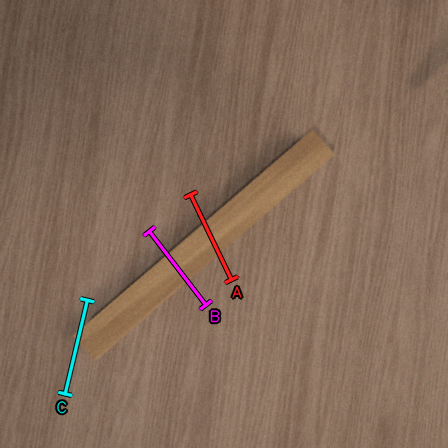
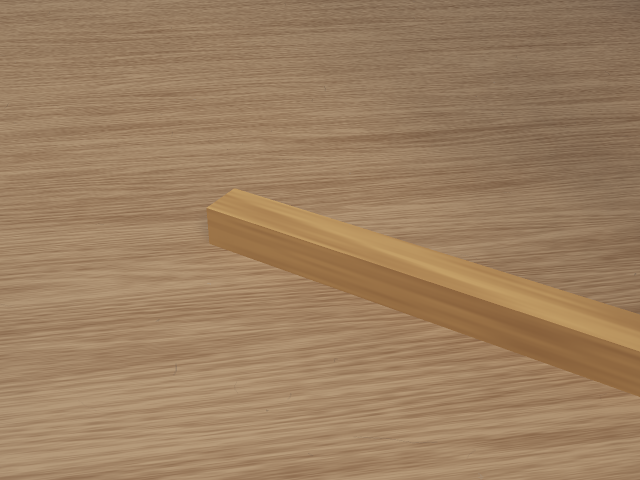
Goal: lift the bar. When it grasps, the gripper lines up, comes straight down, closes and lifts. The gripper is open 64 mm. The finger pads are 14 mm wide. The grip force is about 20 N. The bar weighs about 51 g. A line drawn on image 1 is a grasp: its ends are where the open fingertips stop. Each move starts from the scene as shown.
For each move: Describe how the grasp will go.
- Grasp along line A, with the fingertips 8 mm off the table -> It slips out as the fingers close.
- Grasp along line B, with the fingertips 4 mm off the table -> It's held firmly, and lifts cleanly.
